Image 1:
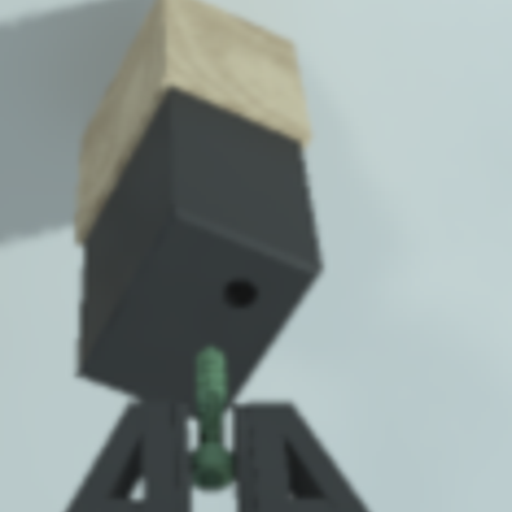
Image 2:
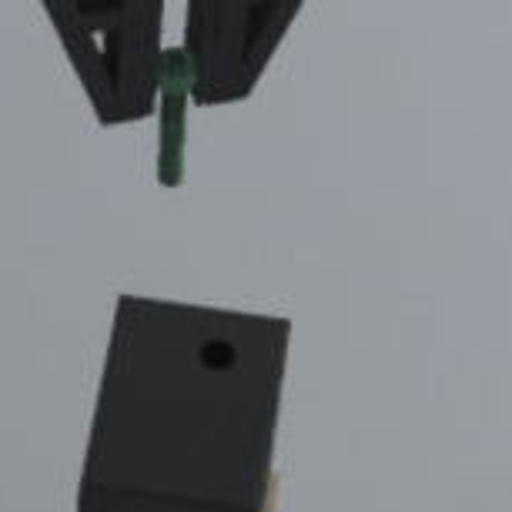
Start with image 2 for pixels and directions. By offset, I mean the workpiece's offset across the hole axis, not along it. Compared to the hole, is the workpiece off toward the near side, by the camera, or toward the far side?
Toward the far side, 5.8 mm.
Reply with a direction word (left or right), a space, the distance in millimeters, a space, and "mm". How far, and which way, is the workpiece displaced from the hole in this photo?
left 7.3 mm
